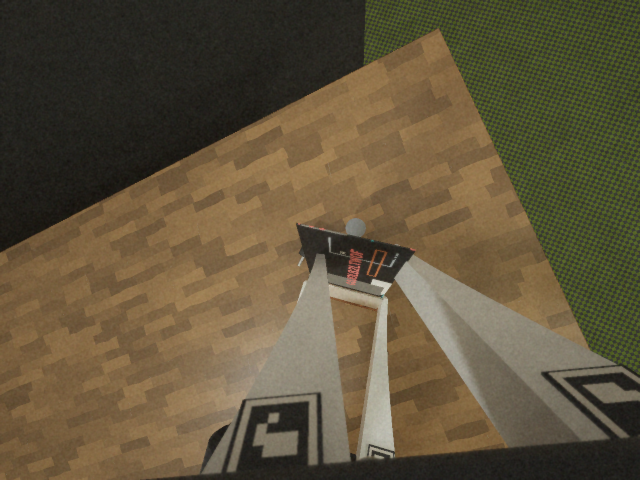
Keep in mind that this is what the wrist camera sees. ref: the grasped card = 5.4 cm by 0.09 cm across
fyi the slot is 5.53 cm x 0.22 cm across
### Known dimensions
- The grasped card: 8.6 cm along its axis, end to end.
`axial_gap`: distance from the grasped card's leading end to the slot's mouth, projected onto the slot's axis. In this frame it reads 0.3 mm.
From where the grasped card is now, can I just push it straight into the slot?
Yes. It's lined up and straight, so guide it straight in.

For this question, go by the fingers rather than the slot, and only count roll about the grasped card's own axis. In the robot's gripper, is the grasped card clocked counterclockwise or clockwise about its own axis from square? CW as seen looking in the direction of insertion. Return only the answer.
clockwise

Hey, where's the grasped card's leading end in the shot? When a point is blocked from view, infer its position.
[345, 287]

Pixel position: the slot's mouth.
[345, 286]

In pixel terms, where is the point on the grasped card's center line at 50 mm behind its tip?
[349, 264]

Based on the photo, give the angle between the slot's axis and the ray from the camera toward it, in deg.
15°

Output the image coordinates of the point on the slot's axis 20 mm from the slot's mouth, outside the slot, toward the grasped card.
[346, 278]

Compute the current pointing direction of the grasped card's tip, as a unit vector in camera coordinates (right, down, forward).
[0.06, 0.43, 0.90]

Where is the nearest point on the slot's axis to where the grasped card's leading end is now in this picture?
[345, 286]

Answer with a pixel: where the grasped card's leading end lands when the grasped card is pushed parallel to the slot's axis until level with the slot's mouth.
[345, 287]
